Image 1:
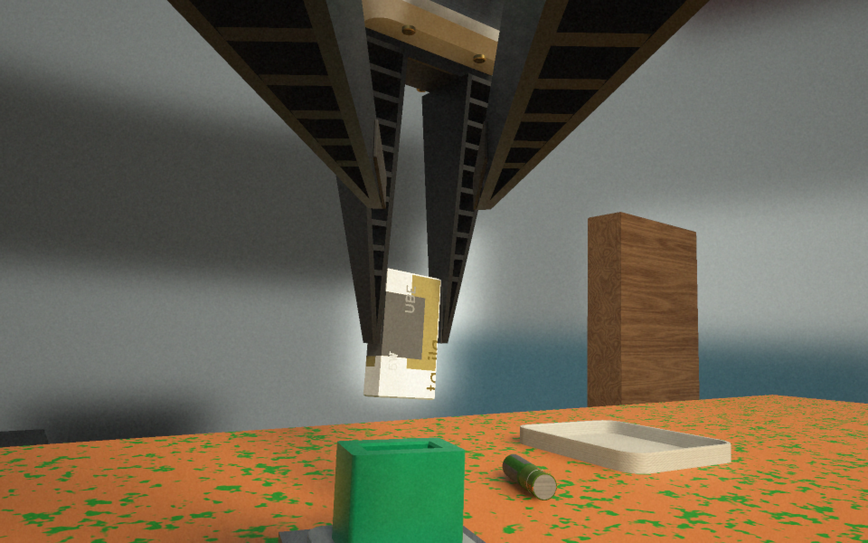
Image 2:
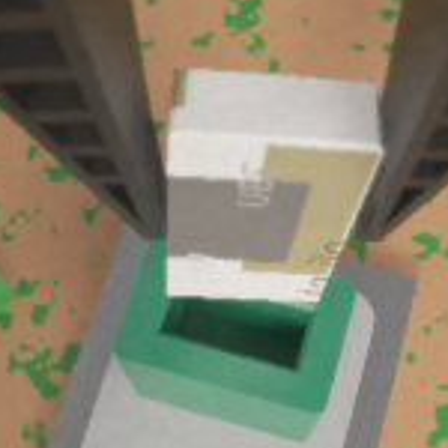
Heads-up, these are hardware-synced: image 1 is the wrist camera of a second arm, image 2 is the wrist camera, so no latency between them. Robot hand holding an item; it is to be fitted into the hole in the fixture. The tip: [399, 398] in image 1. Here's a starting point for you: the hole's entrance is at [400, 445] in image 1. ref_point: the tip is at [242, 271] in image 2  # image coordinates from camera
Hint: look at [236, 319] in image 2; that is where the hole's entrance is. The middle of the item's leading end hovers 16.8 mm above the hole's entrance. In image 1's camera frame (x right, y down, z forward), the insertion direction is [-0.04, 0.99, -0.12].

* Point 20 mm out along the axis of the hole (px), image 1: [402, 390]
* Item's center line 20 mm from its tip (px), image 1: [402, 345]
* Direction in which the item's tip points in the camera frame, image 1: [-0.06, 0.98, -0.21]
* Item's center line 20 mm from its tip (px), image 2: [254, 215]
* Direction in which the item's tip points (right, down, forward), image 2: [-0.12, 0.35, 0.93]
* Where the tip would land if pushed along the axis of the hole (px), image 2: [241, 303]
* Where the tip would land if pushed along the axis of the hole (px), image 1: [397, 443]
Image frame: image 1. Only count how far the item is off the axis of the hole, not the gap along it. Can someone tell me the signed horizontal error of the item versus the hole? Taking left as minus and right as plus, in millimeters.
-1.0 mm
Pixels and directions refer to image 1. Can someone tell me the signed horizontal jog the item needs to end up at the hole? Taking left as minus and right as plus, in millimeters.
+1.0 mm
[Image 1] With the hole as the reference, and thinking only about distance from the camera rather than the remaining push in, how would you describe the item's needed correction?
Closer to the camera
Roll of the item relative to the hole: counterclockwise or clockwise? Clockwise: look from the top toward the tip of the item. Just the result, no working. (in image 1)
Counterclockwise
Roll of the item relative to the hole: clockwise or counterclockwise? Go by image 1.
Counterclockwise
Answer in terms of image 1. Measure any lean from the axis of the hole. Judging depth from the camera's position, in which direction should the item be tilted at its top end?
Toward the camera's position
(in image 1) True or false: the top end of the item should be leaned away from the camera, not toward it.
False
